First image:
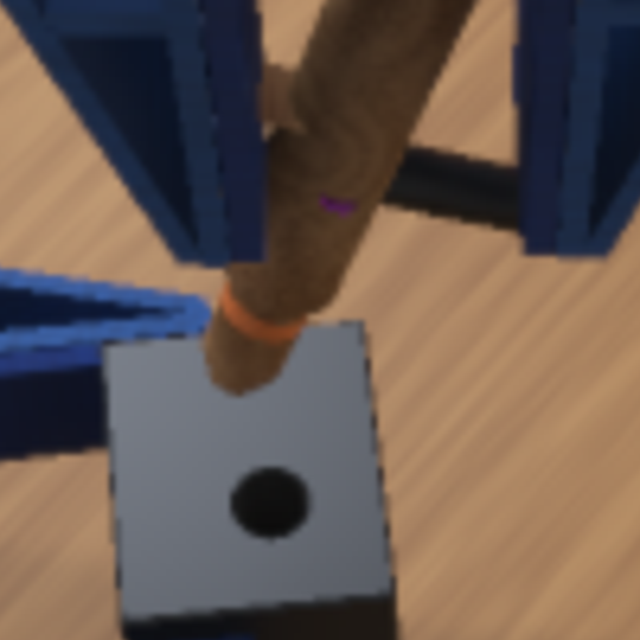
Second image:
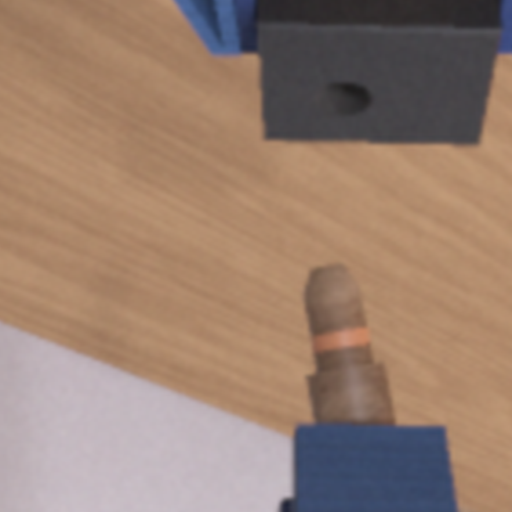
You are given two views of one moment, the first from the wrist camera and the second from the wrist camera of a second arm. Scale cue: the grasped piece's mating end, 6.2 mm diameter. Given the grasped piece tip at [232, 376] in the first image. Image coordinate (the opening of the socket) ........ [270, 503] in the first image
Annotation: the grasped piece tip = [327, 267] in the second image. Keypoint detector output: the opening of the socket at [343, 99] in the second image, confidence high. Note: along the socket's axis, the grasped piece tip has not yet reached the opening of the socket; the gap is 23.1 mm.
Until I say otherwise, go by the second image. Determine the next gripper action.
Swing the grasped piece's tail end 10.8° left and 22.7° closer to the camera, pivoting on its leading end. Move the grasped piece 1.5 mm right and 1.6 mm farther from the camera. Then guide it straight in.
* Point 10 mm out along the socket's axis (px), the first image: [263, 443]
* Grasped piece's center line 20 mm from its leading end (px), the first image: [321, 177]
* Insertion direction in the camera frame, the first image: [-0.01, 0.39, 0.92]
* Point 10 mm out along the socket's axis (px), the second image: [342, 172]
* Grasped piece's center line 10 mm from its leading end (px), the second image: [343, 358]
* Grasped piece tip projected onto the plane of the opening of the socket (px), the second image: [330, 91]
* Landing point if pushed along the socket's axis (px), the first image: [253, 521]
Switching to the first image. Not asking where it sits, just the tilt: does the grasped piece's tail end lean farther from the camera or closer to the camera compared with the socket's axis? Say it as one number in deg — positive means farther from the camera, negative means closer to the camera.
11.1
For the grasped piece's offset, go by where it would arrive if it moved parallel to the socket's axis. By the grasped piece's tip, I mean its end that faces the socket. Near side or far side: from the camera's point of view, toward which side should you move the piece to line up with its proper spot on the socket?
Far side
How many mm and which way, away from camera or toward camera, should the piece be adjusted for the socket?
1.5 mm away from the camera.
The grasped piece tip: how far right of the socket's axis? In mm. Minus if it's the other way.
-1.6
